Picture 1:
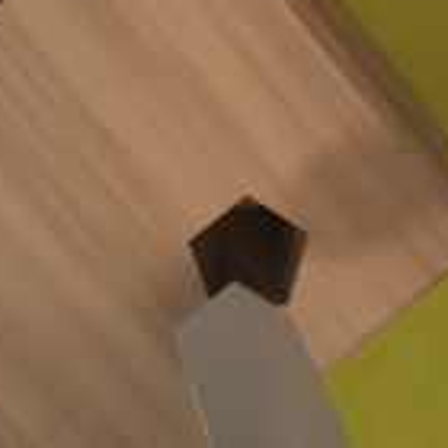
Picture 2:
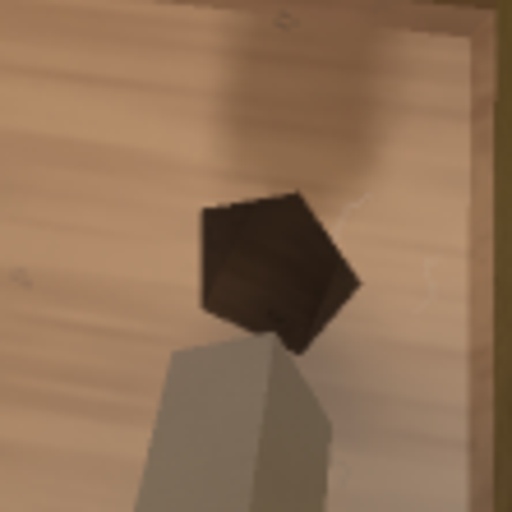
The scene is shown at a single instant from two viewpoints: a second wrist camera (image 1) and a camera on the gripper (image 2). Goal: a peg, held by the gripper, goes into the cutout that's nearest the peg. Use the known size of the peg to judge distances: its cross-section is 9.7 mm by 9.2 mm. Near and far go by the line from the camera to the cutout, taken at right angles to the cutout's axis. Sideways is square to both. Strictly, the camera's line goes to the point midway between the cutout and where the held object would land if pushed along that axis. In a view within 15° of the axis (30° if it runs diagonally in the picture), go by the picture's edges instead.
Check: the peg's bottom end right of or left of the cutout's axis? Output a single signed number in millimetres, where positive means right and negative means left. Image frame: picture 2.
2
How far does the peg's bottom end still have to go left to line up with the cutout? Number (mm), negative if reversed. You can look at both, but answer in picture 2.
2
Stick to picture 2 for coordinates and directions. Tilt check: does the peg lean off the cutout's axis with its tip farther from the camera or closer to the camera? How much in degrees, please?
10 deg farther
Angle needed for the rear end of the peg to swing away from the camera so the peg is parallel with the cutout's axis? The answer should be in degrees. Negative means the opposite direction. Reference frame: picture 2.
10
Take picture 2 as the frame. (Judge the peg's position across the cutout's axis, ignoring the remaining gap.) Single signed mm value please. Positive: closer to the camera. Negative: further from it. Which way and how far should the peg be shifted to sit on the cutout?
2
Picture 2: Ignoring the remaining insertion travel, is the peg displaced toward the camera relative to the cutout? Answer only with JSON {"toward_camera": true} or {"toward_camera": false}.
{"toward_camera": false}
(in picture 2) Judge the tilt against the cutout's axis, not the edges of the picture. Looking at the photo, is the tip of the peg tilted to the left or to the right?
To the left.
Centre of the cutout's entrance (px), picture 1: (249, 257)
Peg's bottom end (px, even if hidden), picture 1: (230, 338)
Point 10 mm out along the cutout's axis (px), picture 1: (253, 313)
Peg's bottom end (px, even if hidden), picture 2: (242, 409)
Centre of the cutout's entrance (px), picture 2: (272, 270)
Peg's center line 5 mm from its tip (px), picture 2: (234, 456)
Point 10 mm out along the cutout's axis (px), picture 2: (228, 365)
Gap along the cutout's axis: 10 mm
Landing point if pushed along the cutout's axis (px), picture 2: (282, 315)
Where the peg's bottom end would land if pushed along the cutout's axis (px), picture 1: (228, 283)
